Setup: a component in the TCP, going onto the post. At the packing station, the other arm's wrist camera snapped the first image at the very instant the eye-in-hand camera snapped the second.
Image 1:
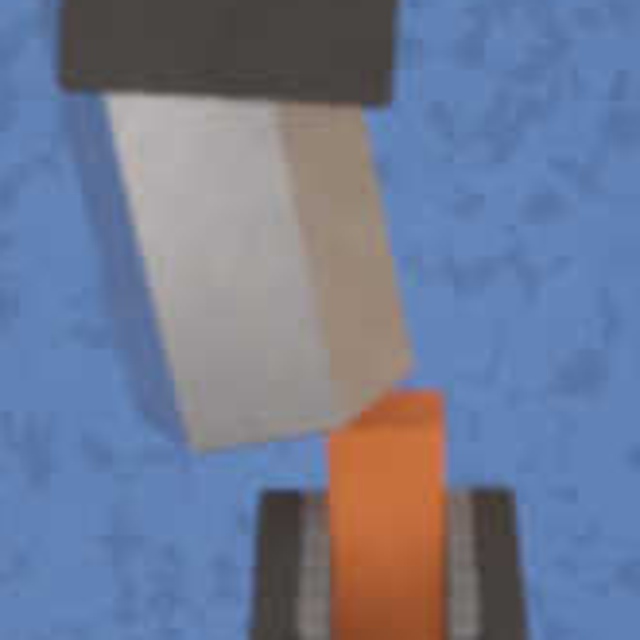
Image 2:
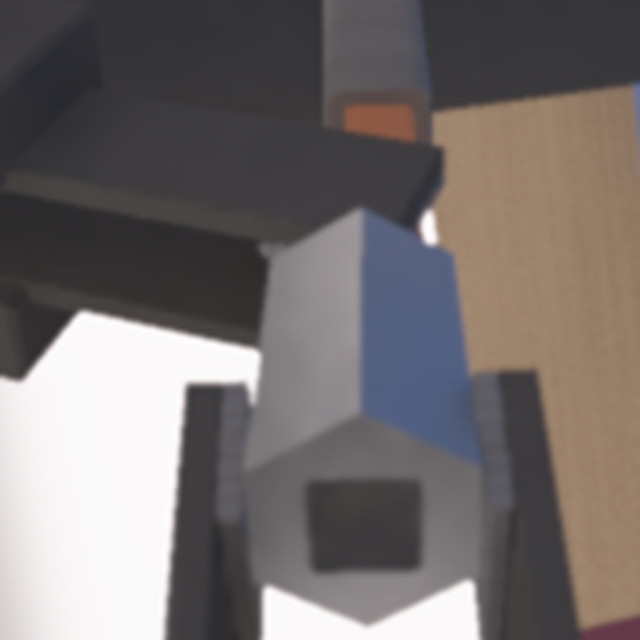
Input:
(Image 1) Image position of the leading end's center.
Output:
(275, 397)
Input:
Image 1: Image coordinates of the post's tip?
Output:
(385, 408)
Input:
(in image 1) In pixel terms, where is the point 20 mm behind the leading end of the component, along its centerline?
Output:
(221, 156)
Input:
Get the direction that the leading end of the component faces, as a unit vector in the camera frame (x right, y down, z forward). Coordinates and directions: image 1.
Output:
[0.18, 0.94, 0.28]
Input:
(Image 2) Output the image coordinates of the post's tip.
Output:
(392, 350)
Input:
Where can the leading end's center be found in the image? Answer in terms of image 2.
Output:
(364, 302)
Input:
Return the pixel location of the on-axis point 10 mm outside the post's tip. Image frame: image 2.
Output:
(396, 408)
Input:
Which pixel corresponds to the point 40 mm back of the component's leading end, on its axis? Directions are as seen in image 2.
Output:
(364, 512)
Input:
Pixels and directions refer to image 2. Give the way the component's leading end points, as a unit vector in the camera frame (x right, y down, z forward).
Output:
[-0.02, -0.40, 0.92]
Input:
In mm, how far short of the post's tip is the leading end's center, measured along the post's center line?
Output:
2.1 mm
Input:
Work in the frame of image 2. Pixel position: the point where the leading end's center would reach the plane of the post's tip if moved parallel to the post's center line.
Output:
(363, 290)
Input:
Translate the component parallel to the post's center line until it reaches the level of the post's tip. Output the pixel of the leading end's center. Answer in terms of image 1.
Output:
(276, 422)
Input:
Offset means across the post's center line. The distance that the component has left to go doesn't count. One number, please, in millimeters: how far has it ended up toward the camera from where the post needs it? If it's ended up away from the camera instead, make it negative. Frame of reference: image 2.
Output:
+8.8 mm
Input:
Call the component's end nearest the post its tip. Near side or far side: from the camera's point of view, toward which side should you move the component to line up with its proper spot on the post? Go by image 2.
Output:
Far side
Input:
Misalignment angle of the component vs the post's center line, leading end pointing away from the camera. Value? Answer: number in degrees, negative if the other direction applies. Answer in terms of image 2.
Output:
10.4
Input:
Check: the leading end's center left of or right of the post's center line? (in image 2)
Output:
left
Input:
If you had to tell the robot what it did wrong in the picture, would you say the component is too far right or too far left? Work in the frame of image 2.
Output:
I'd say it's too far left.
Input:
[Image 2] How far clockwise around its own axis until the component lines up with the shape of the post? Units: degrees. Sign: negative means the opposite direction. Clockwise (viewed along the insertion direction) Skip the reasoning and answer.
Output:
0.0
